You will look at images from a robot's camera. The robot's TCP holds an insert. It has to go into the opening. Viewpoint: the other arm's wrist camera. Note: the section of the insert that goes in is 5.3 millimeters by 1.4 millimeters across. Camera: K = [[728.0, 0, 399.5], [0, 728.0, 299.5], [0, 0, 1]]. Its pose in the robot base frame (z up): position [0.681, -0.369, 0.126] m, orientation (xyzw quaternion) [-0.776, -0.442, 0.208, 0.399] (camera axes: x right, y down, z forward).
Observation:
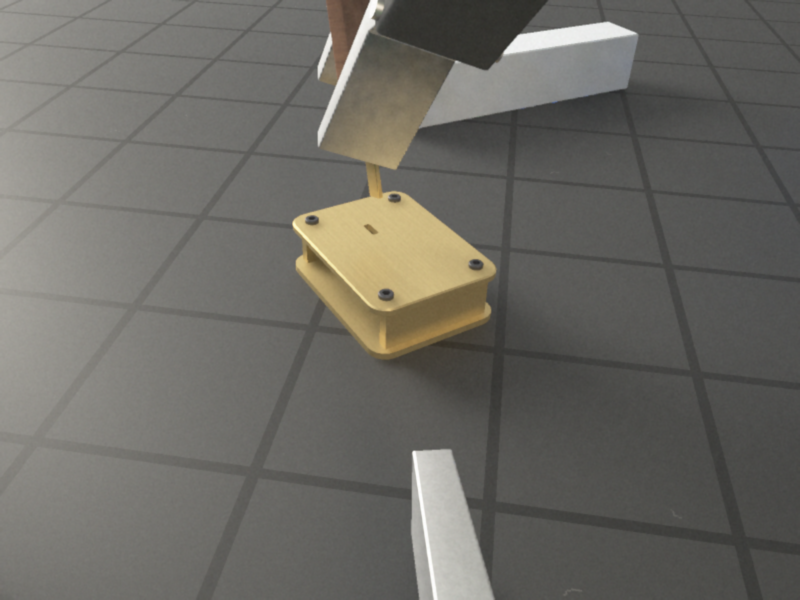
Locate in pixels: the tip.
(376, 196)
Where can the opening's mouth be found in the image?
(370, 229)
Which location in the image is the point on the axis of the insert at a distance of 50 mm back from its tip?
(351, 7)
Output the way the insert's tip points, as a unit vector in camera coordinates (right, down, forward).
[0.12, 0.92, 0.38]
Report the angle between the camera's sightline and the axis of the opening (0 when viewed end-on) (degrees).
59 deg
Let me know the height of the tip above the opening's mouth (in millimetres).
10 mm
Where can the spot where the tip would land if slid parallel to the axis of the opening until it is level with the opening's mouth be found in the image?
(376, 228)
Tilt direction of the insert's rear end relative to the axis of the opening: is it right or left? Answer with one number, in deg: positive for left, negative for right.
8
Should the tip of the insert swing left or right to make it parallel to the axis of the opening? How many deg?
Left, 8 deg
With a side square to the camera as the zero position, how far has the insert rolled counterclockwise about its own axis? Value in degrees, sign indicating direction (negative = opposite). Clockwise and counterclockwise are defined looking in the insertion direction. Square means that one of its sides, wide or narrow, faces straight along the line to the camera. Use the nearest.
29
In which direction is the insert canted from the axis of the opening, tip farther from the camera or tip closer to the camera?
Closer
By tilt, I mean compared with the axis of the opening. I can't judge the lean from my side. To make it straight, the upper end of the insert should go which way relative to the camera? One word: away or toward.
toward
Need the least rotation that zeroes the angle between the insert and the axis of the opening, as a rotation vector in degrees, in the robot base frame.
[0, 16, 0]
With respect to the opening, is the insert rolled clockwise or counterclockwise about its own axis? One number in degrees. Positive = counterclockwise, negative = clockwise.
1
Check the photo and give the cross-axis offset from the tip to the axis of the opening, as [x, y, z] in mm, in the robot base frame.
[-0.4, -1.5, 0.0]
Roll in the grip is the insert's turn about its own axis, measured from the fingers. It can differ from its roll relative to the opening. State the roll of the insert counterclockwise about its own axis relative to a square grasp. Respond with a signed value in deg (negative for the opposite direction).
31
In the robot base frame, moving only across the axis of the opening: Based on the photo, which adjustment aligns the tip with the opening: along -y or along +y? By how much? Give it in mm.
-y, 1 mm
